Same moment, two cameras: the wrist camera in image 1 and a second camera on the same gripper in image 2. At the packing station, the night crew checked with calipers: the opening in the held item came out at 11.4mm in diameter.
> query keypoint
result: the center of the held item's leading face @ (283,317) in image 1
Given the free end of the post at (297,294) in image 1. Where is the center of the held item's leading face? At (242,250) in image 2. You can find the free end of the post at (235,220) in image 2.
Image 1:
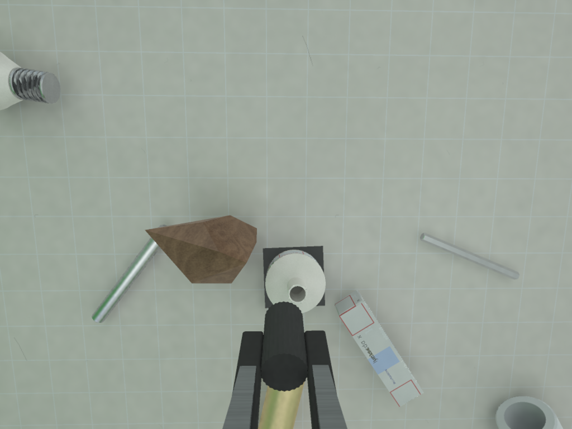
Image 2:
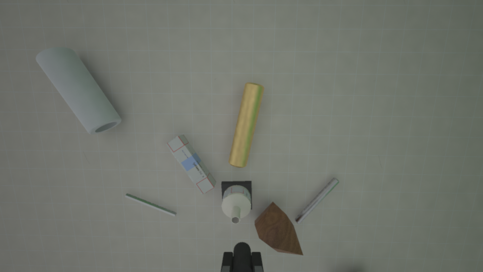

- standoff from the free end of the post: 38.7 mm
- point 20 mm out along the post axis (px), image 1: (300,304)
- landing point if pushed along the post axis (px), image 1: (282,293)
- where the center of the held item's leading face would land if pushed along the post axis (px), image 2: (242,220)
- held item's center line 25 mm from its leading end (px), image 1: (284,361)
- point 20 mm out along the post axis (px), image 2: (234,234)
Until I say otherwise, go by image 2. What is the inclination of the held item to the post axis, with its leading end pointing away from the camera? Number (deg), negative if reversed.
17
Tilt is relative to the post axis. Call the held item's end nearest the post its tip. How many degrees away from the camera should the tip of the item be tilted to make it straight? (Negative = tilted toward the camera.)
-17°
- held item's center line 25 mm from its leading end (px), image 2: (242,269)
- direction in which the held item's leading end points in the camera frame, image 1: [-0.01, -0.32, 0.95]
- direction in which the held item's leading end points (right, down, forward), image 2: [0.00, 0.00, 1.00]
